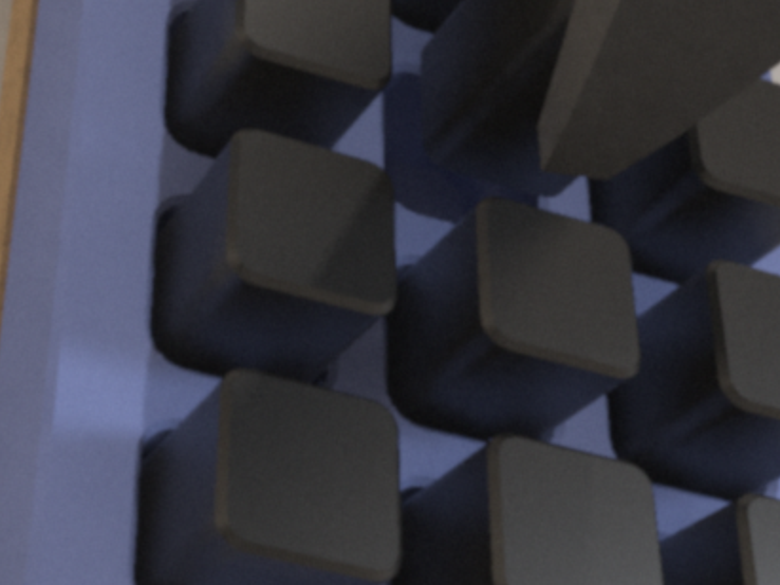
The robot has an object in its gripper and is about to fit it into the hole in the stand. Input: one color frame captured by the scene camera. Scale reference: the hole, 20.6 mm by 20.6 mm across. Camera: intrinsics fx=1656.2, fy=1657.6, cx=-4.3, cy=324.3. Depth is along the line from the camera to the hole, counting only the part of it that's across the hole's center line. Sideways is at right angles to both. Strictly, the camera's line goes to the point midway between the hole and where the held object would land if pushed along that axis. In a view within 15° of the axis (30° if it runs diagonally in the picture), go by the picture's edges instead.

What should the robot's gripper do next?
It's lined up and straight, so push it straight in.
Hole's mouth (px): [464, 151]
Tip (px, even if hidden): [488, 122]
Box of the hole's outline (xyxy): [385, 59, 546, 244]
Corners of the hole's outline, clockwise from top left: [385, 59], [536, 104], [546, 244], [387, 201]
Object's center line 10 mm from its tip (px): [537, 73]
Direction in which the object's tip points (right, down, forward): [-0.29, 0.45, 0.85]
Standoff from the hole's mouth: 5 mm
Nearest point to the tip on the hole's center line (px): [488, 126]
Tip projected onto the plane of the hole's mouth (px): [464, 146]
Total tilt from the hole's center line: 0°
